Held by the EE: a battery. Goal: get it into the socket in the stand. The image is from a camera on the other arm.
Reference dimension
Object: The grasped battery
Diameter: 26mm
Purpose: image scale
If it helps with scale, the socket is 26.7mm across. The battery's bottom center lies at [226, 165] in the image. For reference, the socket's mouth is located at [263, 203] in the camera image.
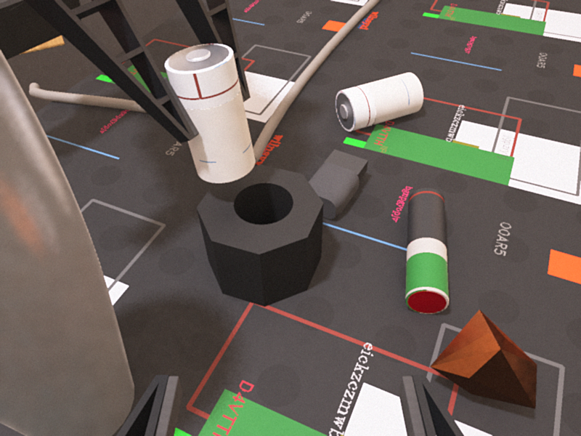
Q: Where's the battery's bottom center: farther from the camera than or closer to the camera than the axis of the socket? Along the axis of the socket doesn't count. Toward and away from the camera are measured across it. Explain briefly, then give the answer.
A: Bottom at [226, 165], socket at [263, 203]
Gap along the axis ≈ 12.7 mm
Pushed straight in, it lands at [229, 186]
Its miss has a component of 19.7 px farther from the camera
Scale that way ≈ 1.51 px/mm
Offset = 19.7 / 1.51 = 13.0 mm
Answer: farther
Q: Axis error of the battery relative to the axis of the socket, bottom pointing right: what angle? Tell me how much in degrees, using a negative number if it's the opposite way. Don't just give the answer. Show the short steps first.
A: Bottom at [226, 165]
50 mm back along its center line: [198, 57]
If it were straight, that would be at [210, 61]
The difference has a component of 12.0 px left
At about 2.7 px/mm, that's 12.0 / 2.7 = 4.4 mm
Its top leans asin(4.4 / 50) = 5° that way, so its bottom points right
Answer: +5
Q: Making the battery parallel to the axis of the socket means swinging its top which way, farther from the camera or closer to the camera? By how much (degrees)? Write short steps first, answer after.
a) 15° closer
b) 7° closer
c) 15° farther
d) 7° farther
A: If it were straight, the battery would be seen about 50° from end-on
It's seen about 57° from end-on
Its top leans 57 - 50 = 7° farther from the camera, so its bottom points closer to the camera
Answer: b
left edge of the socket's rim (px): [233, 206]
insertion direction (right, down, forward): [0.02, 0.69, 0.72]
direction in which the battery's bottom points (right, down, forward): [0.12, 0.75, 0.65]
